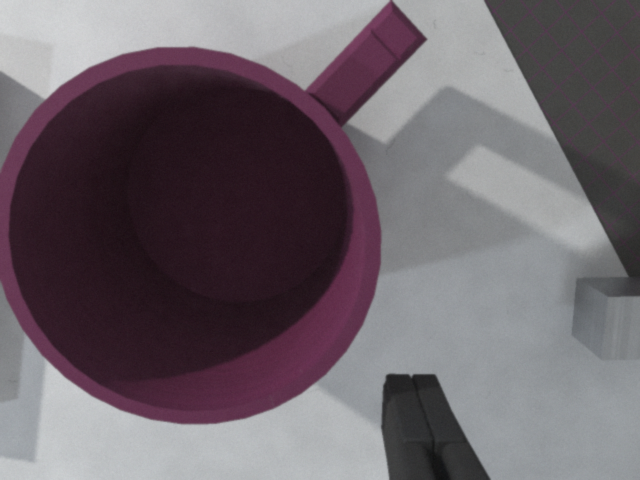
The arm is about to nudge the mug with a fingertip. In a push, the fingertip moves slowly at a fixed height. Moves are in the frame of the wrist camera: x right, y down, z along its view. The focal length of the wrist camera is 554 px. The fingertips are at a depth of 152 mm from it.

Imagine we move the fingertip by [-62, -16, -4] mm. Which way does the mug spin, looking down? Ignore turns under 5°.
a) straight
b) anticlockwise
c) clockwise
c

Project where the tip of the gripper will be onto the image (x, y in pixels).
[179, 350]

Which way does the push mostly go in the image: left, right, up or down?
left

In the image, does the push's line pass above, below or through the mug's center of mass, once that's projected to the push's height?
Below it
